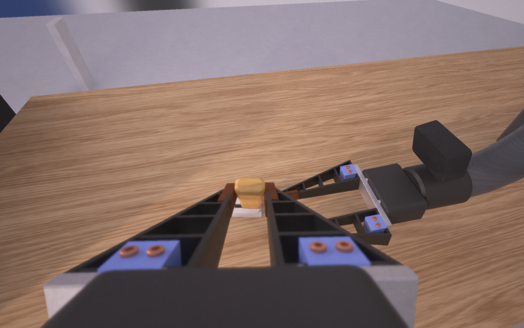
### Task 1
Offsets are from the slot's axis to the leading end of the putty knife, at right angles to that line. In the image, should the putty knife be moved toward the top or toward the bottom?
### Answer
Top
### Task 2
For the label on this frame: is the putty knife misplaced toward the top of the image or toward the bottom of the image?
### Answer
Bottom
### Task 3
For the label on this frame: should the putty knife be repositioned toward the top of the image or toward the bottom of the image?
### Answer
Top
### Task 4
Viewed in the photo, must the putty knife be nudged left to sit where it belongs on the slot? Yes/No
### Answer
Yes
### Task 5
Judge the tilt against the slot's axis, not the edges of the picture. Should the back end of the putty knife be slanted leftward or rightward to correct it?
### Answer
It should be slanted leftward.
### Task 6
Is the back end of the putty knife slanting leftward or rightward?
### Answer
It slants rightward.
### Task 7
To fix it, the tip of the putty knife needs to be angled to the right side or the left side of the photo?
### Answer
It needs to be angled to the right side.
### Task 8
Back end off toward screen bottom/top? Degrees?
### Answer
Toward screen top, 3°
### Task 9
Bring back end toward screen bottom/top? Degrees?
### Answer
Toward screen bottom, 3°
